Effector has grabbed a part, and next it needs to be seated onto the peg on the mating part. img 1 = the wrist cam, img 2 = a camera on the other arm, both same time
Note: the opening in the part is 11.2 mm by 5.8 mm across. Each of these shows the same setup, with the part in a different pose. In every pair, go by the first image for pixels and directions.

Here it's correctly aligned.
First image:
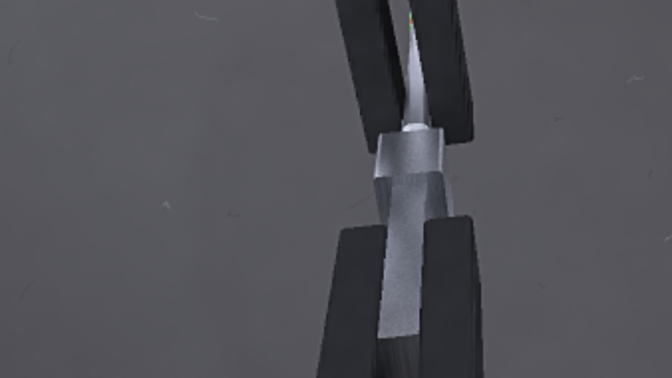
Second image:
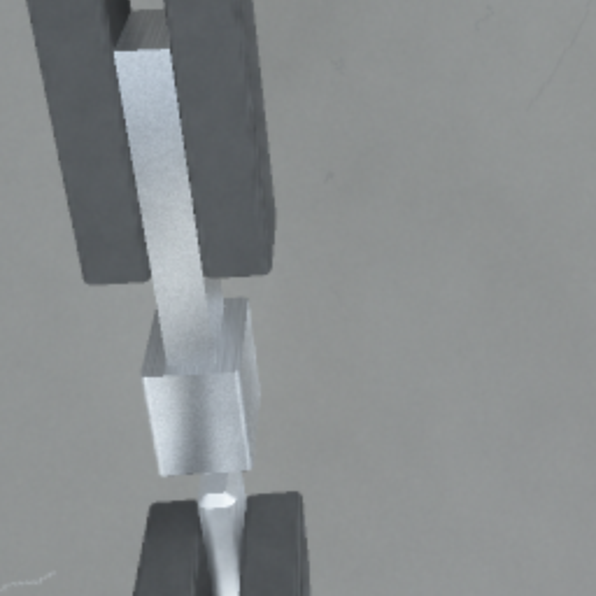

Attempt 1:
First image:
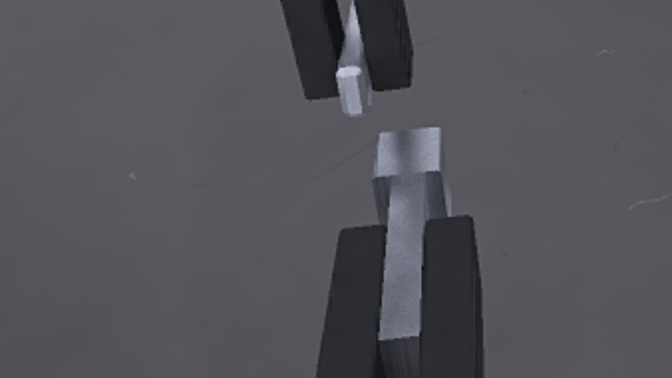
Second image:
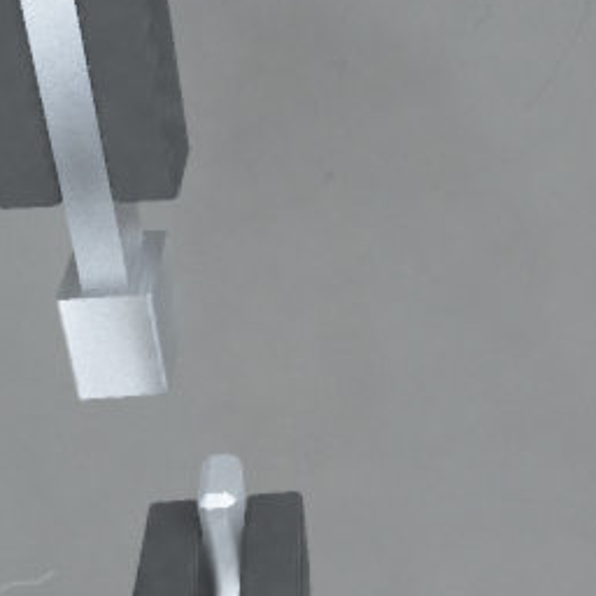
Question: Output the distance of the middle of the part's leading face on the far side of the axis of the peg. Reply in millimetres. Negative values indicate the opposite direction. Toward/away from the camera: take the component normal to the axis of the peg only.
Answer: 7.5
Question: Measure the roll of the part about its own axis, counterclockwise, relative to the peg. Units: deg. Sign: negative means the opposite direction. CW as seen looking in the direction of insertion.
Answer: 0
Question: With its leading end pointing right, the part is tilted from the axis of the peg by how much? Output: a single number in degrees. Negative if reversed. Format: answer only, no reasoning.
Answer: -1
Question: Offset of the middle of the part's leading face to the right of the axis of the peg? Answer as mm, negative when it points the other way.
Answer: 12.5
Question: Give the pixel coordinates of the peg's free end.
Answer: (352, 95)
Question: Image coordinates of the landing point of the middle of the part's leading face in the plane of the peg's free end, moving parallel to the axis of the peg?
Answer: (416, 137)

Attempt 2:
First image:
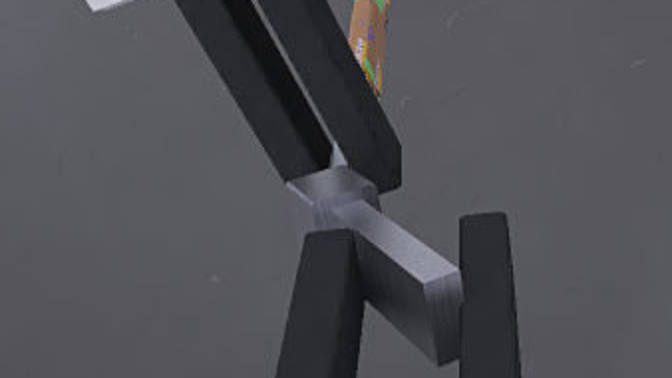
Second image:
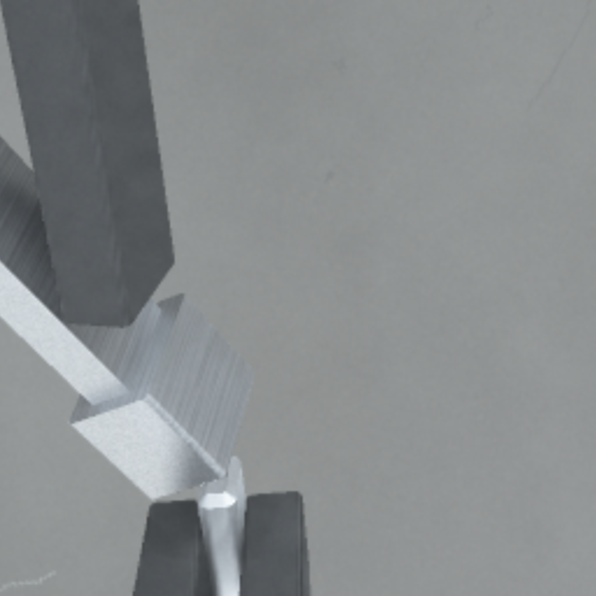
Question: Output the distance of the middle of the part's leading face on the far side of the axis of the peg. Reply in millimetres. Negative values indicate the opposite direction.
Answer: -5.4
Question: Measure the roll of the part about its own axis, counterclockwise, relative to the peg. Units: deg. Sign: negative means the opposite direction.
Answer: -13
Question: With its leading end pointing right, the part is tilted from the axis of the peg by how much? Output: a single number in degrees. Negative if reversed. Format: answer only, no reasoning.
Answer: -21
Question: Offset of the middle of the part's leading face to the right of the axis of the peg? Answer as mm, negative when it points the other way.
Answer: -3.4
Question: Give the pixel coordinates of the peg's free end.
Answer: (344, 209)
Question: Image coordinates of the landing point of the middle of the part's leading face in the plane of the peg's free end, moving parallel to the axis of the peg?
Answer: (329, 183)

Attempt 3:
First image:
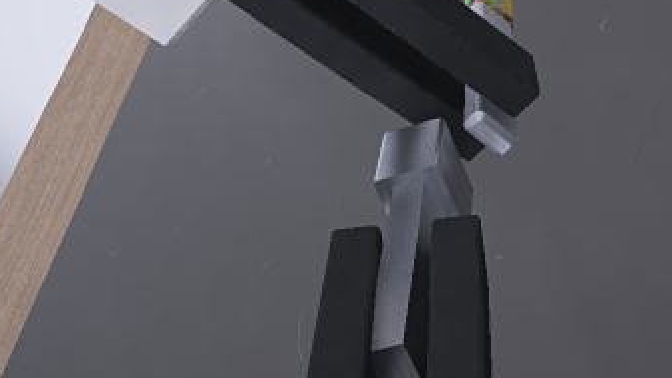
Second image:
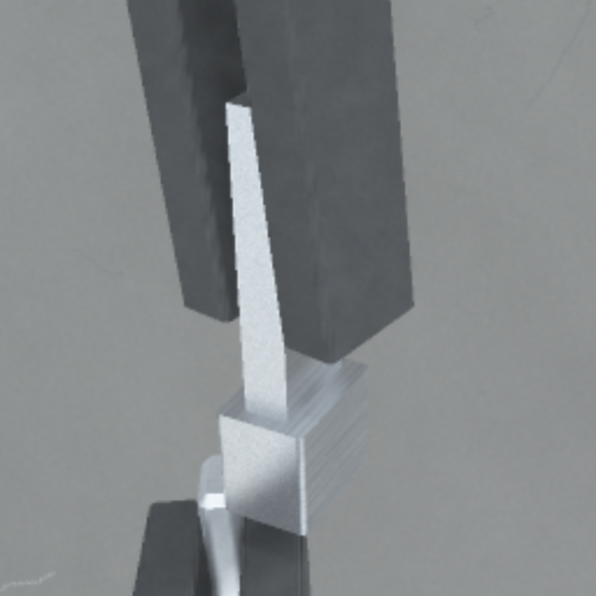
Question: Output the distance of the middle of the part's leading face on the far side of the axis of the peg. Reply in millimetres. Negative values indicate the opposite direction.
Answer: 4.4
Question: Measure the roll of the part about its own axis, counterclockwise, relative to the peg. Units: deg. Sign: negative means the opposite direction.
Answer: -28
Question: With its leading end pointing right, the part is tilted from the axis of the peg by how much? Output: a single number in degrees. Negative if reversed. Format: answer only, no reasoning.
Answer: 2
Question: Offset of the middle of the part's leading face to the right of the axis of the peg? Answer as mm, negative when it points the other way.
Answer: -10.8
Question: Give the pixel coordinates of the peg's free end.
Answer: (491, 137)
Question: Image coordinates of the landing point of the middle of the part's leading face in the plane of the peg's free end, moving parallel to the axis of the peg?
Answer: (429, 157)

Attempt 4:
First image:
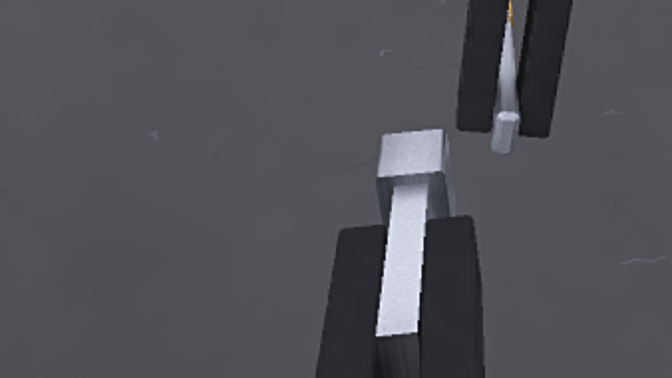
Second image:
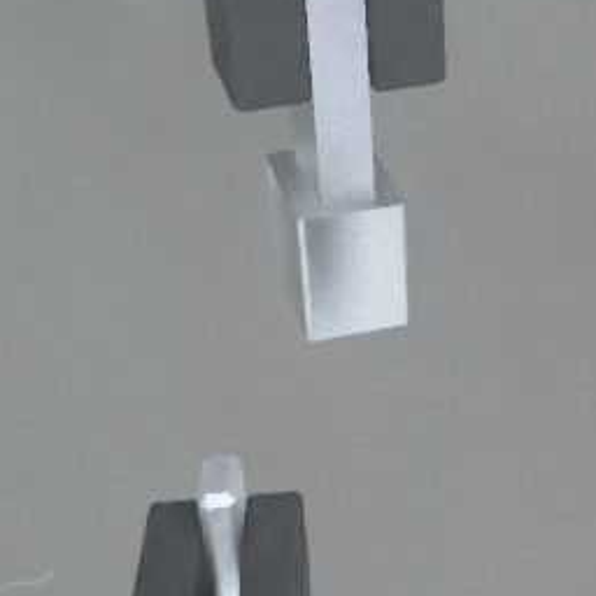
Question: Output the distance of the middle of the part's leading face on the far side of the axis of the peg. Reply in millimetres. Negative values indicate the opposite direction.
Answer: -10.2
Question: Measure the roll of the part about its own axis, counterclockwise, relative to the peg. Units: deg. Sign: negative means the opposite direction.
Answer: 14
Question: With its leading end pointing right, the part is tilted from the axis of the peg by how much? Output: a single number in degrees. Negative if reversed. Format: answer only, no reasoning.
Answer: 0
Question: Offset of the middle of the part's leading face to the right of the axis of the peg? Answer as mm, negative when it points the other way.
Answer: -16.5
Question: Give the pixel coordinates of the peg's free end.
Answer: (505, 136)
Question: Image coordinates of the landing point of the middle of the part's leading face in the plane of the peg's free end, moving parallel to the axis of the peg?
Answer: (425, 93)

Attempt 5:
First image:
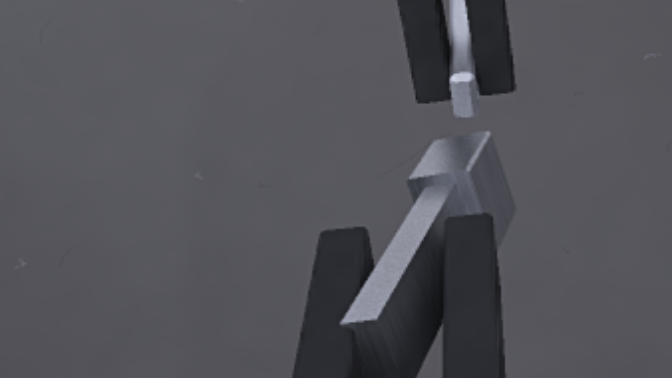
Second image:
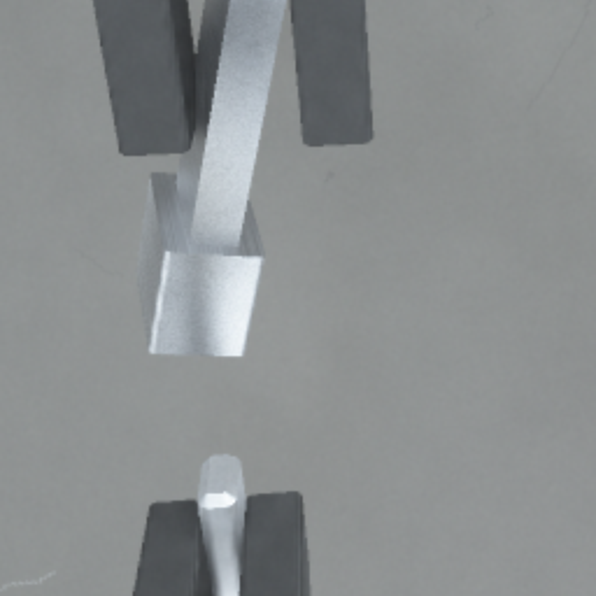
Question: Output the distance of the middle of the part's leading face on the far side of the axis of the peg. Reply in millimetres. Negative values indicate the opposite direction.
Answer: 4.1
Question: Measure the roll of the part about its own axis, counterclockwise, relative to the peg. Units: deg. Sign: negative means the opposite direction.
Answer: 12
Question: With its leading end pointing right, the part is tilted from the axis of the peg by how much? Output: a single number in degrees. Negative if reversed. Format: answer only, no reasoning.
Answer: 16
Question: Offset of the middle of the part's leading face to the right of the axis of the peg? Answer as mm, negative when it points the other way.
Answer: 1.6
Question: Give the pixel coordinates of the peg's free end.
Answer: (464, 99)
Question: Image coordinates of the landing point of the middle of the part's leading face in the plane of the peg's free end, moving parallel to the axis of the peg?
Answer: (473, 117)
